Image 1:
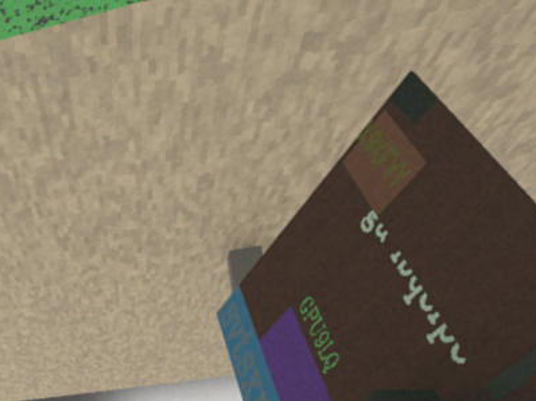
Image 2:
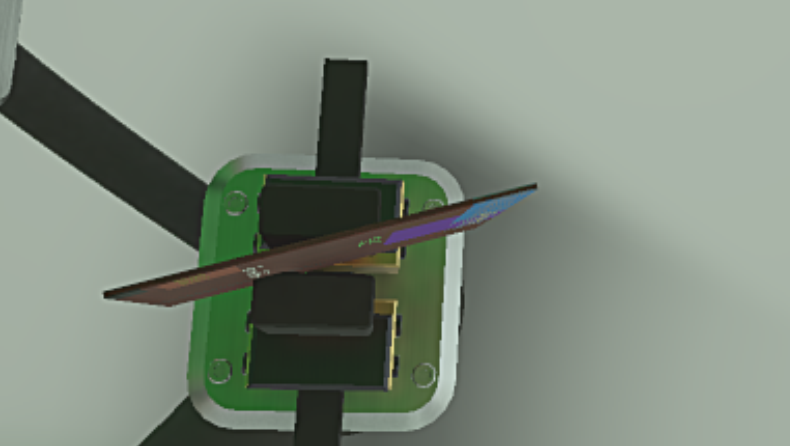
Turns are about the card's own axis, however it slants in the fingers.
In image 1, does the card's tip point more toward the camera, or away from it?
away
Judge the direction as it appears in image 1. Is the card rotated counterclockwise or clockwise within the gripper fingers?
clockwise
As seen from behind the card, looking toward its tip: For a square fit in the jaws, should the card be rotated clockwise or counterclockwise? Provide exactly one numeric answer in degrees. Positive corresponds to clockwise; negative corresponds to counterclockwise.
-17
